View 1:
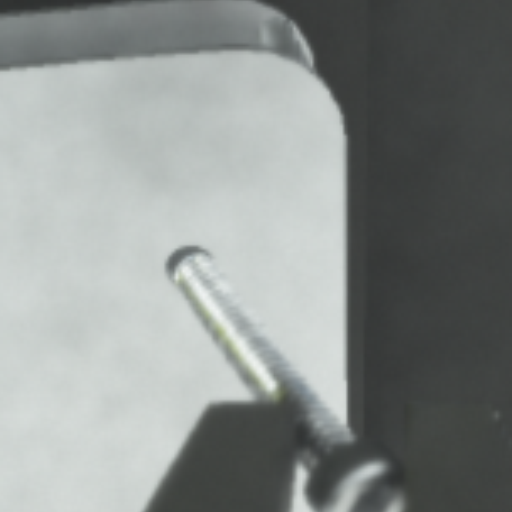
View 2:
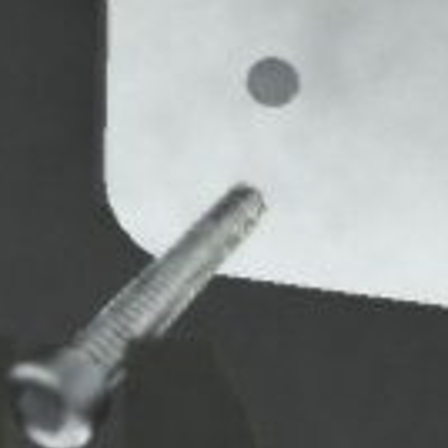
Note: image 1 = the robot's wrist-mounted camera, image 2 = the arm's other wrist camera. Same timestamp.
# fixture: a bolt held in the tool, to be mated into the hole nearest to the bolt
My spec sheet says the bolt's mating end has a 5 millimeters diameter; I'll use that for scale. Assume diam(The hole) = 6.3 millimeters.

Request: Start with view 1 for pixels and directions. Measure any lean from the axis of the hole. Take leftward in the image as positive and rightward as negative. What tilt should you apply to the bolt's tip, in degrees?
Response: -18°
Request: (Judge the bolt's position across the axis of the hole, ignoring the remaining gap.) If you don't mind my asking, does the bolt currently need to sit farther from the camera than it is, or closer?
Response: farther
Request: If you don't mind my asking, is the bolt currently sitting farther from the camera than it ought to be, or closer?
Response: closer
